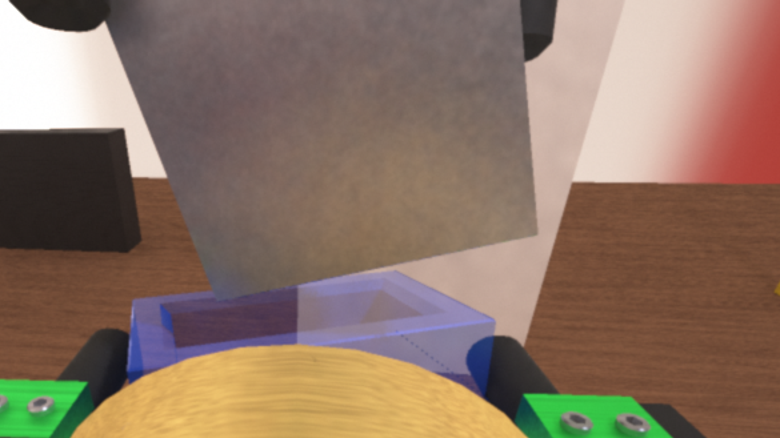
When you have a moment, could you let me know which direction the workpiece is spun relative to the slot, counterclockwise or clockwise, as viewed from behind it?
Clockwise

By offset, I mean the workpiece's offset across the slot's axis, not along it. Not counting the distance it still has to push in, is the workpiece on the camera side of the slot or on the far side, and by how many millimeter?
On the camera side, 10 mm.

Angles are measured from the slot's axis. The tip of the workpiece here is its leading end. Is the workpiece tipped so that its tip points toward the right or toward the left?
Its tip points toward the right.

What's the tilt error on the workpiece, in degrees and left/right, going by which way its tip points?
15° right

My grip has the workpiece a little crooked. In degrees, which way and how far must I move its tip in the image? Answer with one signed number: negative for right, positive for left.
15°

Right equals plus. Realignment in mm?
-13 mm

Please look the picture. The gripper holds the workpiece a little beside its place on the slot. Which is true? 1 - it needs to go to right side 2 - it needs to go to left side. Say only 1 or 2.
2

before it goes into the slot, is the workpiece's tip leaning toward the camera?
no
